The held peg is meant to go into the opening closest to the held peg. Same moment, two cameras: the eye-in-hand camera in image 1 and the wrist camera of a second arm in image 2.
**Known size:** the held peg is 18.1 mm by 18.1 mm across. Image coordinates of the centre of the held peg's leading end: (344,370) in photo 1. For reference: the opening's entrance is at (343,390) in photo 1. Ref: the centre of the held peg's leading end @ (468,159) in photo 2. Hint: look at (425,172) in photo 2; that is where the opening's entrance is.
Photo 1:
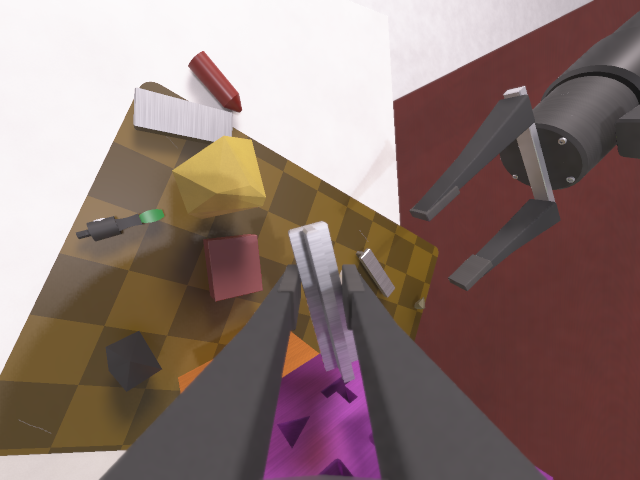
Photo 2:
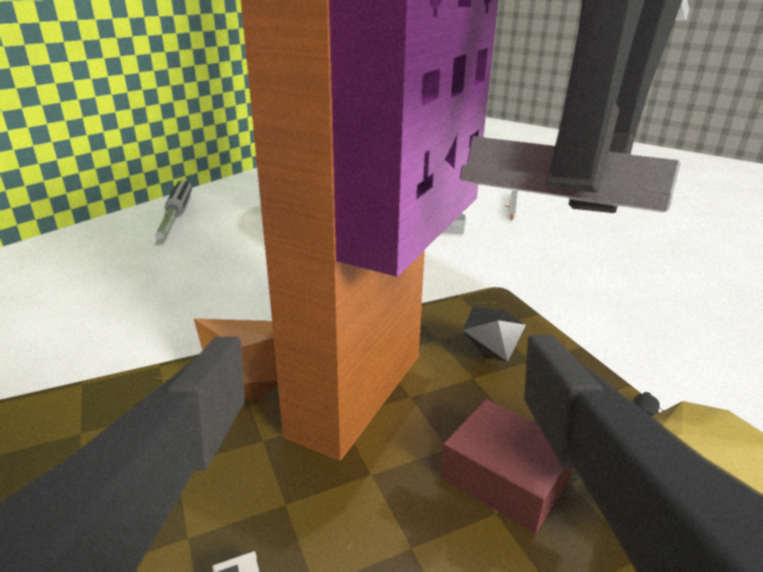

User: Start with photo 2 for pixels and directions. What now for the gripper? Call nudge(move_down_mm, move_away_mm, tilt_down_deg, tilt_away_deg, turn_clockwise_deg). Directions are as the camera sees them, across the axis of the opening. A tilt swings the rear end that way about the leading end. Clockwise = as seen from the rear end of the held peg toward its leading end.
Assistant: nudge(8.1, 2.3, 1, 0, -21)
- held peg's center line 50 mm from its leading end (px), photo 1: (322,280)
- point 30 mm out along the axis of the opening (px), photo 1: (330,343)
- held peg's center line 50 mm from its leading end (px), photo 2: (597,176)
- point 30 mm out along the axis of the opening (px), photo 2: (494,184)
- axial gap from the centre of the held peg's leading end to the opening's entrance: 18.2 mm
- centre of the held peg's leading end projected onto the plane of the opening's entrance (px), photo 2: (427,152)
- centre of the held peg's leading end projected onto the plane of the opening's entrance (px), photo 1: (352,399)

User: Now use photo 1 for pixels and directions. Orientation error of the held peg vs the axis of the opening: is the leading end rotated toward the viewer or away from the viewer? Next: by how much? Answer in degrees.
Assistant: away, 1°
